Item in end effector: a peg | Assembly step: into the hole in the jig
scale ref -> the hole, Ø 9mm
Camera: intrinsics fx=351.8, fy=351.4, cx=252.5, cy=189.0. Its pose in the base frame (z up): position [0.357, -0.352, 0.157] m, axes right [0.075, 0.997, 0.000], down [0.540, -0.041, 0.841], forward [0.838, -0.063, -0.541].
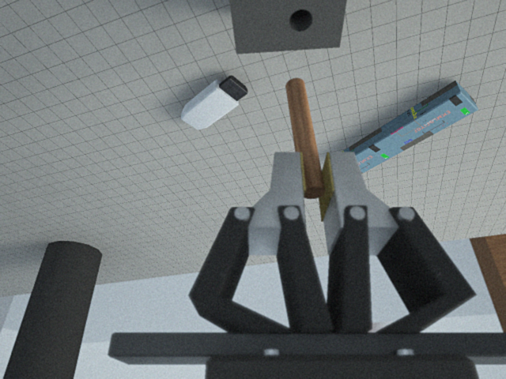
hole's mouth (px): [300, 20]
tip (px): [295, 85]
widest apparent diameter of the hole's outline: 24 px
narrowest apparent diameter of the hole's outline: 21 px
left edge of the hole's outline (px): [289, 22]
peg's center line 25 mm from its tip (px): [302, 126]
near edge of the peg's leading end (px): [294, 78]
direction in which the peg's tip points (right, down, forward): [-0.05, -0.84, 0.54]
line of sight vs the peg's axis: 42°
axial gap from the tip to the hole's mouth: 0.0020 m
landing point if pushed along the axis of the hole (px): [294, 82]
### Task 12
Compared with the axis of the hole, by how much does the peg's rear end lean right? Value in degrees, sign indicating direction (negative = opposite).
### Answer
3
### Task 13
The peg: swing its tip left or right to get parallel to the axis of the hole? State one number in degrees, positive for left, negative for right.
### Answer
-3
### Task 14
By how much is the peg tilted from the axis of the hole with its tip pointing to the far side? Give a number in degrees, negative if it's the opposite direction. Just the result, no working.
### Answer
-1
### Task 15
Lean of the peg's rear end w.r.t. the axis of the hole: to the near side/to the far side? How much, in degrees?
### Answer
1° to the far side
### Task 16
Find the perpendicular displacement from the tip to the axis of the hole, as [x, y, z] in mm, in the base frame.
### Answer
[-29.8, 1.6, 0.0]
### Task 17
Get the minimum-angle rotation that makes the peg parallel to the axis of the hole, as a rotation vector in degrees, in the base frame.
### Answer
[3, -1, 0]
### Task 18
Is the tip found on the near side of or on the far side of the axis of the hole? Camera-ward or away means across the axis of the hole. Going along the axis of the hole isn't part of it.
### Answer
far side
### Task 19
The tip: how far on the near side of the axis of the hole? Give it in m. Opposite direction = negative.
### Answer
-0.0293
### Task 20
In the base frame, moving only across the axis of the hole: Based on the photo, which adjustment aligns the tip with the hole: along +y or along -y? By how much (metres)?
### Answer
0.0016 m +y
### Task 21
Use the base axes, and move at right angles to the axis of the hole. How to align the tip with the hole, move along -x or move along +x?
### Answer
-x
